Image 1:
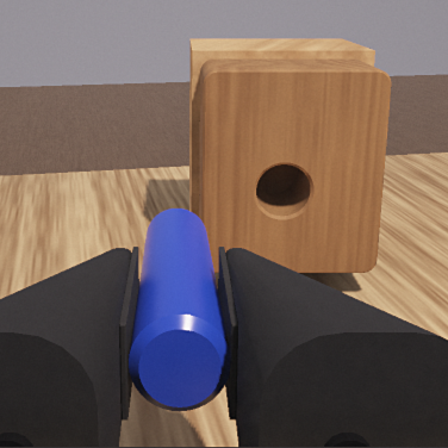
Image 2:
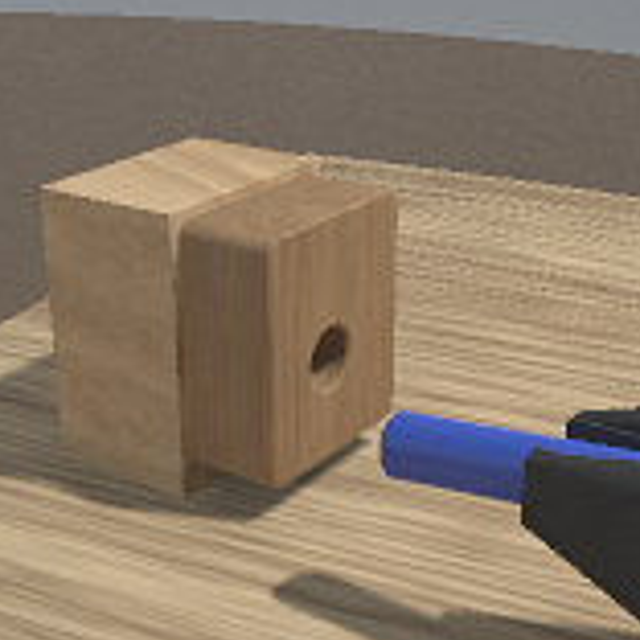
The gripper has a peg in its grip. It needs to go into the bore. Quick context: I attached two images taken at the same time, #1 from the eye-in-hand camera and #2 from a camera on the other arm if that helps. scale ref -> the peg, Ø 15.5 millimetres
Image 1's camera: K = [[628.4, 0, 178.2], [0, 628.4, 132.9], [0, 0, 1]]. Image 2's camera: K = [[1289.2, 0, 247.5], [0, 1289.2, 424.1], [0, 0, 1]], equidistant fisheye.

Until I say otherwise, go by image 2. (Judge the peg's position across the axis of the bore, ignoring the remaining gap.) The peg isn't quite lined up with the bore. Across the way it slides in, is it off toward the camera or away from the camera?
toward

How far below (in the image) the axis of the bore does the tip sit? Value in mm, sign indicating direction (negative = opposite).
+15.3

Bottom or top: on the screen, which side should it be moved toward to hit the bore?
top

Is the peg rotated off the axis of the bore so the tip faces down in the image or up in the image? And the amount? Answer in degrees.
6.0 degrees down

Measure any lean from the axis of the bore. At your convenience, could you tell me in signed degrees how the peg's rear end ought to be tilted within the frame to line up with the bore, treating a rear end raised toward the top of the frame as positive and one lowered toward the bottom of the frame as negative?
-6.0°

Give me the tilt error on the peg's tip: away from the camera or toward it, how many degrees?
Away from the camera, 2.7°

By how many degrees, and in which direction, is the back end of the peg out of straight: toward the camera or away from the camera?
2.7°, toward the camera
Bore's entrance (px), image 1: [283, 191]
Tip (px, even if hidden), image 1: [176, 236]
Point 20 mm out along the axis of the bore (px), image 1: [295, 214]
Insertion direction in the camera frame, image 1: [0.00, -0.24, 0.97]
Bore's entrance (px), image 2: [331, 359]
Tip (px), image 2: [393, 443]
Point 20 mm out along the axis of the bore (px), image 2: [396, 377]
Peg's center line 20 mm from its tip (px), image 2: [471, 458]
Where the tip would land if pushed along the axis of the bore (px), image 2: [250, 398]
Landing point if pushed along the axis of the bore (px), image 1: [176, 186]

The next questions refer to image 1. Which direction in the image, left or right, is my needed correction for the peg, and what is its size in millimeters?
Right, 32.6 mm

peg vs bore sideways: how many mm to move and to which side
32.6 mm, right
